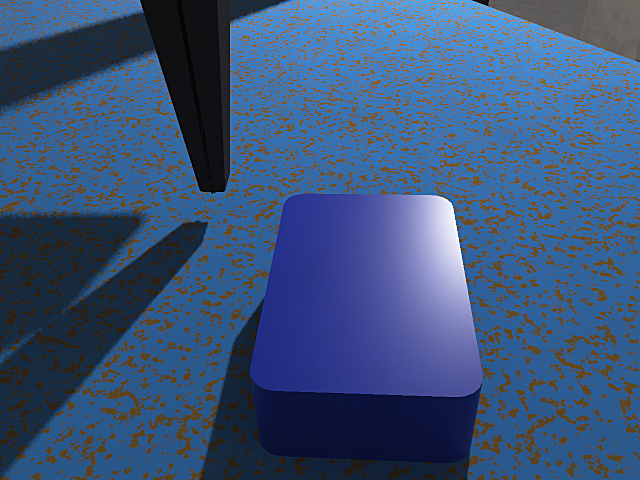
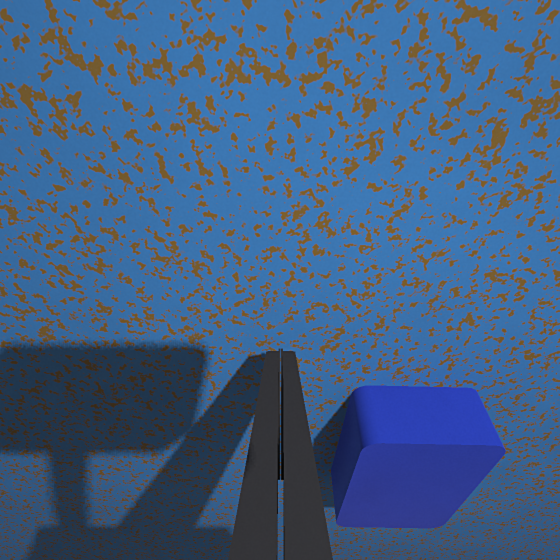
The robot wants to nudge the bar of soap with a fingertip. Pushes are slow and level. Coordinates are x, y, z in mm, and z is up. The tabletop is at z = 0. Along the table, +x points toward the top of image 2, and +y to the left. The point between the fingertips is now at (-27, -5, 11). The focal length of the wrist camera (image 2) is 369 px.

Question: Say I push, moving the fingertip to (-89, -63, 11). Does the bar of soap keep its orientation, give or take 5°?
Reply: No.
